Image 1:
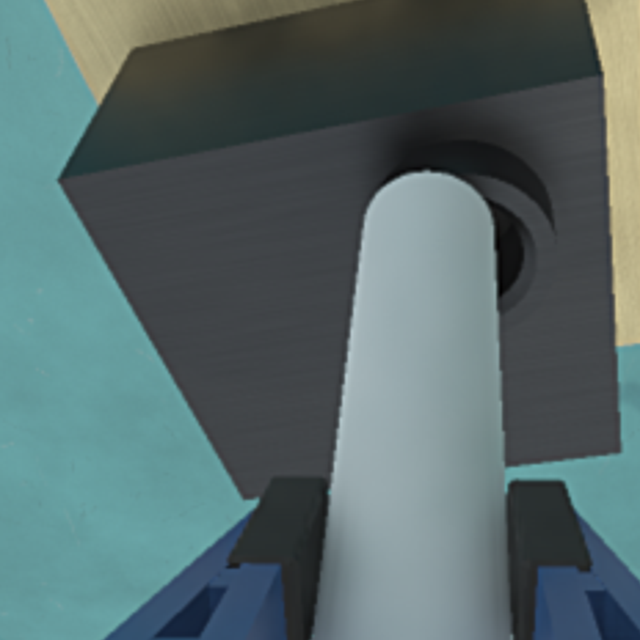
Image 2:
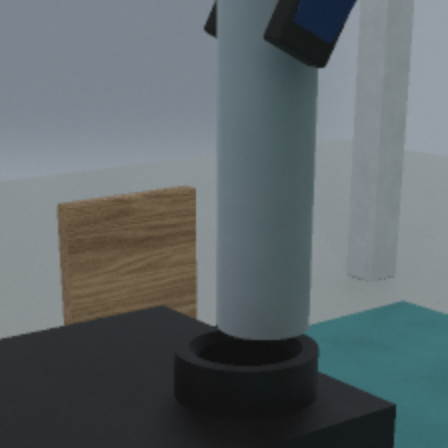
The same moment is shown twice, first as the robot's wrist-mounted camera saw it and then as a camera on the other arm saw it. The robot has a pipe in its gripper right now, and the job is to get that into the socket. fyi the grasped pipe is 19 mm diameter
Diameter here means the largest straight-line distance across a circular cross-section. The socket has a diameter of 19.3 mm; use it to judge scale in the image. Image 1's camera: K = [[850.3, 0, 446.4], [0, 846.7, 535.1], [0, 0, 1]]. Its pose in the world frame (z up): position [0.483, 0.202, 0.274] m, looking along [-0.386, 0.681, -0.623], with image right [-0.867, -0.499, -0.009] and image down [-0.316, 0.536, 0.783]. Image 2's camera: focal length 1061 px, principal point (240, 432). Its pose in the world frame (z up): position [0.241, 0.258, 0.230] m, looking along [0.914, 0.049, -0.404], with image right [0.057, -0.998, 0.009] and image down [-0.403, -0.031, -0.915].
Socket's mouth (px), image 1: (462, 264)
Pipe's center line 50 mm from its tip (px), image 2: (267, 72)
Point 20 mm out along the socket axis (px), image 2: (247, 248)
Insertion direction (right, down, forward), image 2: [-0.01, 0.91, 0.40]

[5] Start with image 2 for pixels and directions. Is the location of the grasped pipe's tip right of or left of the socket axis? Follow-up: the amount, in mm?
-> Right, 3 mm

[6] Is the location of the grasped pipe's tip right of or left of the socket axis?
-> Right
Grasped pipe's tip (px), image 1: (428, 233)

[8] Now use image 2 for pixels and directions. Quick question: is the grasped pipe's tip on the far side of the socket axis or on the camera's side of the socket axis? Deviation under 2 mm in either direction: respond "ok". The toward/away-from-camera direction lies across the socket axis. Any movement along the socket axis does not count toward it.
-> Far side

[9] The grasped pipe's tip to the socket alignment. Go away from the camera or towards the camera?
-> Towards
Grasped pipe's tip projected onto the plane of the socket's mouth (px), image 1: (429, 226)
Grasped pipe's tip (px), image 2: (263, 325)
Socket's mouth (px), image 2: (245, 346)
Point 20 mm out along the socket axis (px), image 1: (462, 347)
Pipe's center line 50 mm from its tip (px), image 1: (418, 486)
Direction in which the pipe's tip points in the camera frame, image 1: [0.01, -0.78, 0.62]
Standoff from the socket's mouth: 2 mm
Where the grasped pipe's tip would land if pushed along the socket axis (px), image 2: (263, 334)
